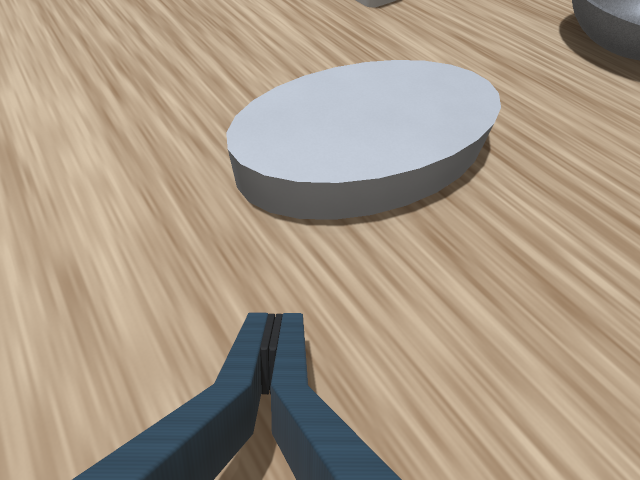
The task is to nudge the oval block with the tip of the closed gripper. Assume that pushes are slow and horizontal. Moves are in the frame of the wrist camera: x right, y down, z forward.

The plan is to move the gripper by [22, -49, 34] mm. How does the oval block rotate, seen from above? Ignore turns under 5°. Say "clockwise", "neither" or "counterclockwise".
neither
